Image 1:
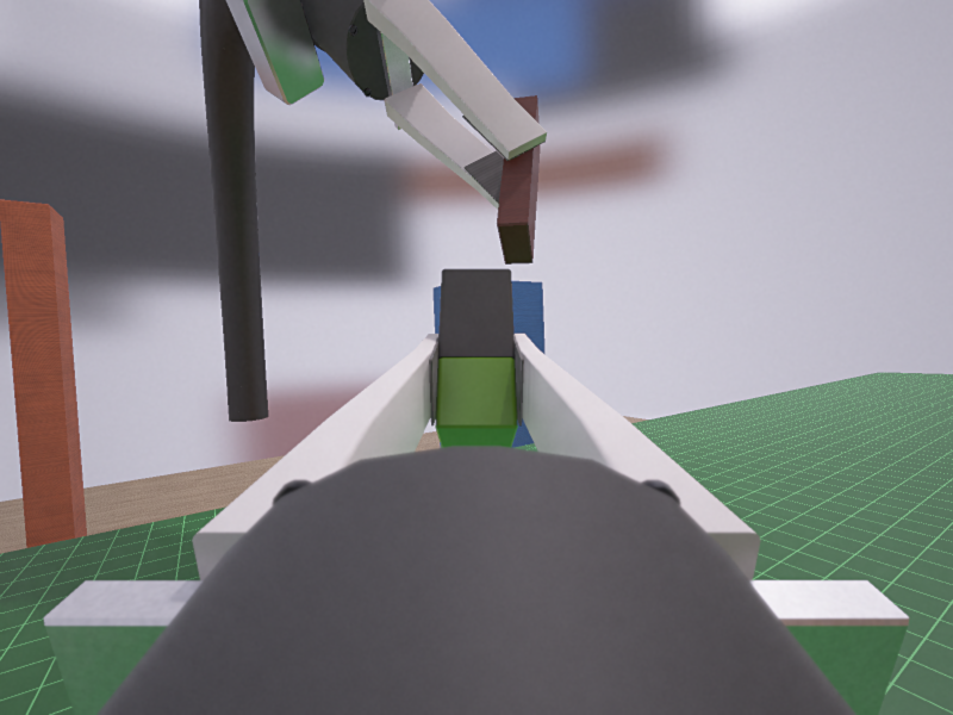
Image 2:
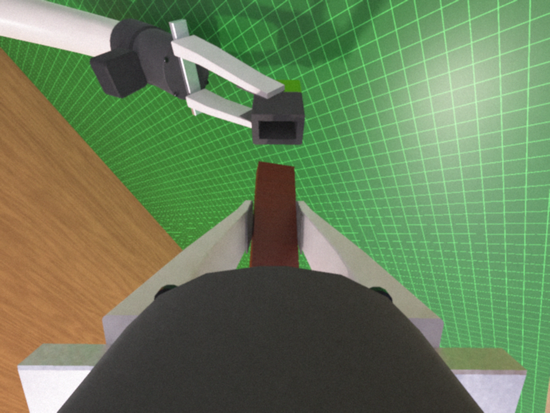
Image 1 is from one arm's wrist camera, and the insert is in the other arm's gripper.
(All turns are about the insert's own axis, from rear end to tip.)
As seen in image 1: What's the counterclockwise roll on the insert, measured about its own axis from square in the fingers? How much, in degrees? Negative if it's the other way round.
+11
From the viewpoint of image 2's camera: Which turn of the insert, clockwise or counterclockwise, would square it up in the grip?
counterclockwise
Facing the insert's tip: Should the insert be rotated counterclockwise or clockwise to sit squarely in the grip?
clockwise
